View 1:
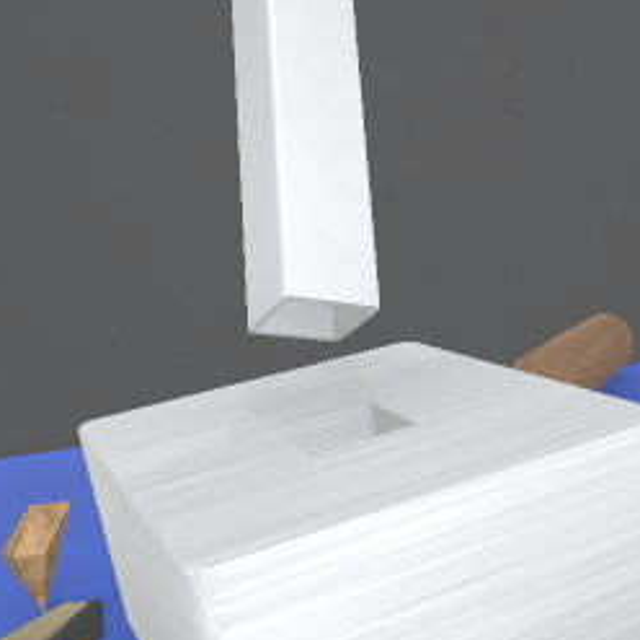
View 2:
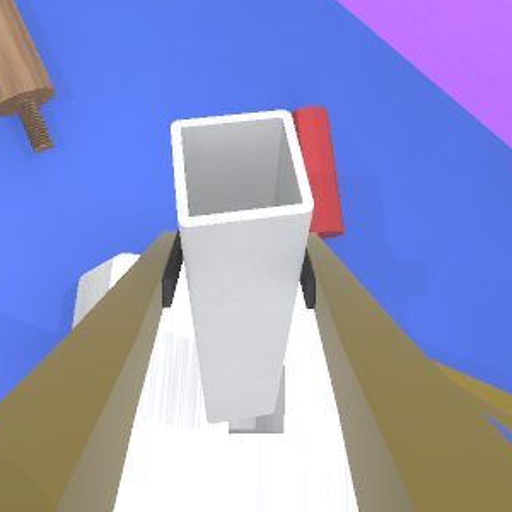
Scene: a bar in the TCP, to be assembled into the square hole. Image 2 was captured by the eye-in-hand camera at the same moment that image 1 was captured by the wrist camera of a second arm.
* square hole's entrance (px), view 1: (341, 427)
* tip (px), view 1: (313, 320)
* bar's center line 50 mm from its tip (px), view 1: (297, 93)
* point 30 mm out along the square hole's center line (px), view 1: (313, 263)
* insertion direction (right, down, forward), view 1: [0.14, 0.95, 0.29]
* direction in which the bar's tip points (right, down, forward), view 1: [0.10, 0.96, -0.25]
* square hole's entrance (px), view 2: (257, 398)
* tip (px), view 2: (237, 382)
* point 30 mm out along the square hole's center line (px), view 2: (307, 400)
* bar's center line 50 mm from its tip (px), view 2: (237, 319)
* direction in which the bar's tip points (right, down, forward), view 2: [-0.03, 0.65, 0.76]
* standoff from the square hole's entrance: 1.7 cm
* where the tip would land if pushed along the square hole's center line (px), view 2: (212, 382)
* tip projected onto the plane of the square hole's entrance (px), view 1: (328, 404)

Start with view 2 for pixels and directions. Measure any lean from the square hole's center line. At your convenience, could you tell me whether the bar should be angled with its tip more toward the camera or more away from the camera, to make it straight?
Toward

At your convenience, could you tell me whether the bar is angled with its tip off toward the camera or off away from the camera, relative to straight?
Away

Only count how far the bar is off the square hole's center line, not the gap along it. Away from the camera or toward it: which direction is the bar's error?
Toward the camera.

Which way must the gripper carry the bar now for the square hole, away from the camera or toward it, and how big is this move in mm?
Away from the camera, 17 mm.

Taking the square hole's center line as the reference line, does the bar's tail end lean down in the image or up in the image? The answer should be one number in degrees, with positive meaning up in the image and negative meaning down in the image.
15

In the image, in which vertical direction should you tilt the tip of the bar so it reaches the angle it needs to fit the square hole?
Up

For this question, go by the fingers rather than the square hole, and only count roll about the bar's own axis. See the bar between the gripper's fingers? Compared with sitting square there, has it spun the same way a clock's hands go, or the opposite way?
It has spun the opposite way to a clock's hands, by 8°.

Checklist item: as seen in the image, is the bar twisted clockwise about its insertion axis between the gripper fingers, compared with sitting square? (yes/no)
No

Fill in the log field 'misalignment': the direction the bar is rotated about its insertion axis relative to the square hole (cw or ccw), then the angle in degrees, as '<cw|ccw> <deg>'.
ccw 6

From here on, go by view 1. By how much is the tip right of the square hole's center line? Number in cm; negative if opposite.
-0.2

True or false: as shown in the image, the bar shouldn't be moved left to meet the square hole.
True

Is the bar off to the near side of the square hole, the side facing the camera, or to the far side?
far

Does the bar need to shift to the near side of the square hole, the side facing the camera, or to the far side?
near
